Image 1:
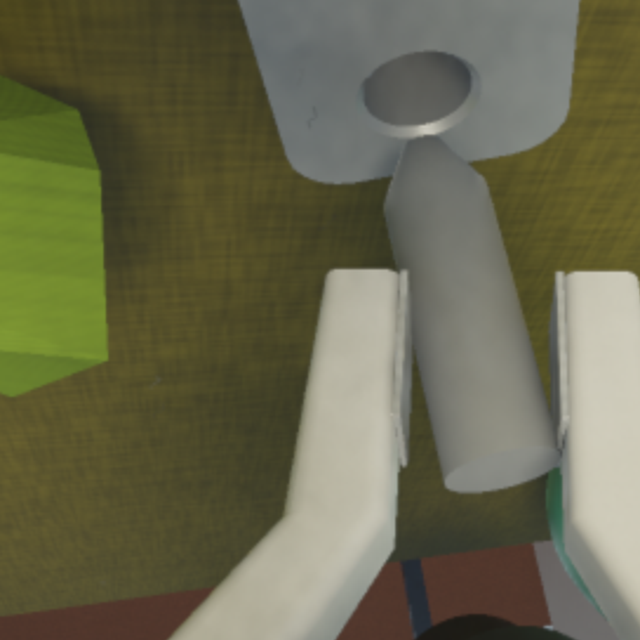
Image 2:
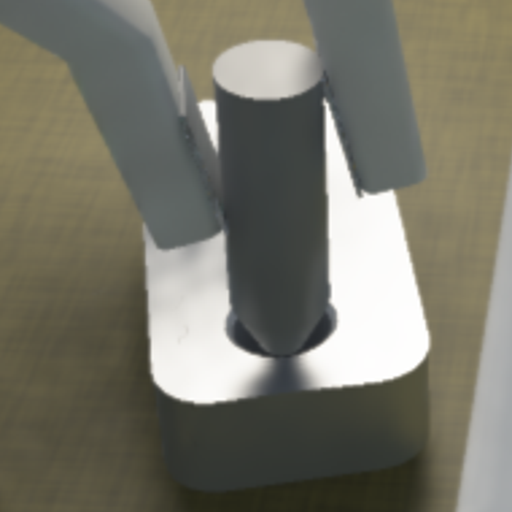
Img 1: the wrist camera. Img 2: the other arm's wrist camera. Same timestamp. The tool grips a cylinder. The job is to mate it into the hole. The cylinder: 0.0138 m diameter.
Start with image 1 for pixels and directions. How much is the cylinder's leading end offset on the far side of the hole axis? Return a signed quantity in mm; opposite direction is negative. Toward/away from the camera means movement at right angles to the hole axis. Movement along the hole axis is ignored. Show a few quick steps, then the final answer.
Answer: Image 1: leading end at (423, 148), hole at (419, 96)
Image 2: leading end at (282, 342), hole at (281, 321)
Let g be the gap along the axis, d the offset away from image 1's camera, and s the offset to the right in image 1
s ≈ -1.0 mm
In image 1 it looks 6.5 mm out along the axis: 0.77 g + 0.64 d = 6.5
In image 2 it looks -2.9 mm out along the axis: 0.78 g - 0.63 d + 0.07 s = -2.9
Solving: g = 2.3 mm, d = 7.4 mm
Final answer: 7.4

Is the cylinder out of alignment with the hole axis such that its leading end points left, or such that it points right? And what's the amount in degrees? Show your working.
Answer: Leading end at (423, 148)
30 mm back along its center line: (473, 348)
If it were straight, that would be at (467, 347)
The difference has a component of 4.7 px right
At about 8.3 px/mm, that's 4.7 / 8.3 = 0.6 mm
Its tail end leans asin(0.6 / 30) = 1° that way, so its leading end points left
Final answer: left, 1°

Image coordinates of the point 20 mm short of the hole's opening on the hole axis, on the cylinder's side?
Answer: (449, 227)

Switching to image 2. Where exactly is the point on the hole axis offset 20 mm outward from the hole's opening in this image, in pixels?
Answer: (273, 210)

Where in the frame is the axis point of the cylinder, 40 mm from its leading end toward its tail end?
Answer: (270, 106)

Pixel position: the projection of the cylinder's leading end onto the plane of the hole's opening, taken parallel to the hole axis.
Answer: (283, 355)

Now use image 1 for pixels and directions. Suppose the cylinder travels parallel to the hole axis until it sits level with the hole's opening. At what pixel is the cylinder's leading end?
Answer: (420, 134)
